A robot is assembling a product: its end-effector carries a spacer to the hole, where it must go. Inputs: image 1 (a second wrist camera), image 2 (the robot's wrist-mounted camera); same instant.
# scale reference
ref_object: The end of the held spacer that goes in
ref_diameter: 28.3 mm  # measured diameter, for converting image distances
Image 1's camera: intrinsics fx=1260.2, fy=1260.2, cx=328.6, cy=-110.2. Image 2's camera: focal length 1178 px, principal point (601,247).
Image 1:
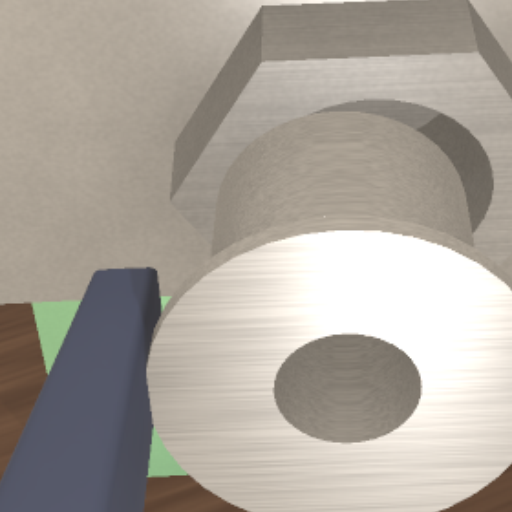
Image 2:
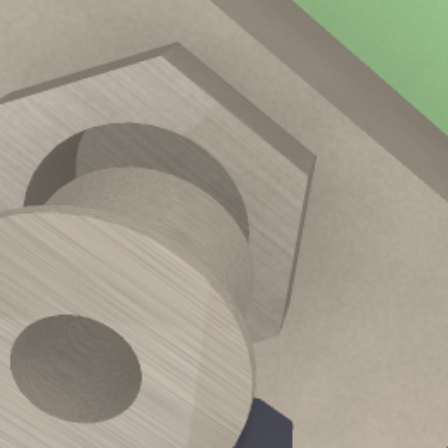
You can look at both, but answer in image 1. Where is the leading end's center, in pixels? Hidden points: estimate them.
(341,215)
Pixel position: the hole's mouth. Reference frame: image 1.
(371,192)
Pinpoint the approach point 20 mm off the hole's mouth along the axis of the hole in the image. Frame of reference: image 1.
(384,334)
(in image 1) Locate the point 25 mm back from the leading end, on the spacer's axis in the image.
(347,388)
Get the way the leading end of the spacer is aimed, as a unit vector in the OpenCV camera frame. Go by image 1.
[-0.02, -0.42, 0.91]
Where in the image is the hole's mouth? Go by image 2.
(137,228)
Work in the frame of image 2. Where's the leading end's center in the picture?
(143,268)
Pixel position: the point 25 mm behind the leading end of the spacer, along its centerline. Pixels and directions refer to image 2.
(76,369)
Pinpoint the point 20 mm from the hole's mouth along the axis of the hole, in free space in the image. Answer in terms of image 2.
(95,283)
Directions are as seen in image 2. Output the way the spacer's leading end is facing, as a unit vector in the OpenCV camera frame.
[-0.05, -0.43, 0.90]
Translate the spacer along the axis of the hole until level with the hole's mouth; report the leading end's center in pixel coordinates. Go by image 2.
(152,255)
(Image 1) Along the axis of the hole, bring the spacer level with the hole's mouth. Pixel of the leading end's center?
(339,183)
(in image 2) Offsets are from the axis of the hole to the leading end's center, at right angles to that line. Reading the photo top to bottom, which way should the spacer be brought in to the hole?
Toward the top
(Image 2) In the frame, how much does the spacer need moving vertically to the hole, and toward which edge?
3.9 mm, toward the top edge
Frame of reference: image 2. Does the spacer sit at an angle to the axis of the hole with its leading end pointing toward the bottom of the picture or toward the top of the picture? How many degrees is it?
Up, 6°
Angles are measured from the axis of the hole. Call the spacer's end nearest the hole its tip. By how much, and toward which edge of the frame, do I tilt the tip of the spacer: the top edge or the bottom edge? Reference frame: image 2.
6° toward the bottom edge
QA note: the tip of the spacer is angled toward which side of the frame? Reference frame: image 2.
Right
